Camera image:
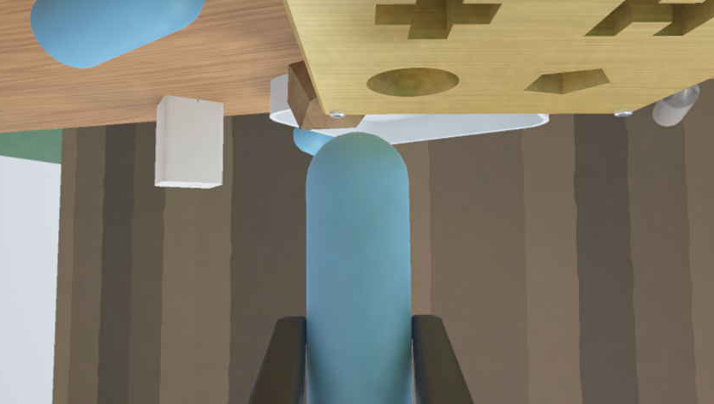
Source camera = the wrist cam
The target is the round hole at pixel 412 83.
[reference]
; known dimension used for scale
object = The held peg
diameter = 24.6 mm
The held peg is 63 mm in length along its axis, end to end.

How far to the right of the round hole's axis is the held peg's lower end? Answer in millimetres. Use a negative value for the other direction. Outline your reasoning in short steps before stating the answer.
Tip at (356, 133), round hole at (412, 83)
Gap along the axis ≈ 16.7 mm
Pushed straight in, it lands at (356, 66)
Its miss has a component of 55.2 px left
Scale that way ≈ 3.85 px/mm
Offset = 55.2 / 3.85 = 14.3 mm
Answer: -14.3
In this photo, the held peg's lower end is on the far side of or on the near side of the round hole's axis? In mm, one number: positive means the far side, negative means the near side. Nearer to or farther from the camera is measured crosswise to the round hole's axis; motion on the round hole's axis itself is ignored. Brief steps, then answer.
Tip at (356, 133), round hole at (412, 83)
Gap along the axis ≈ 16.7 mm
Pushed straight in, it lands at (356, 66)
Its miss has a component of 18.4 px to the near side
Scale that way ≈ 1.27 px/mm
Offset = 18.4 / 1.27 = 14.5 mm
Answer: -14.5
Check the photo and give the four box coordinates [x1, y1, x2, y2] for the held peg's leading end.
[346, 131, 366, 135]
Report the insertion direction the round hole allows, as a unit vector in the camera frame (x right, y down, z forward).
[0.00, -1.00, 0.06]
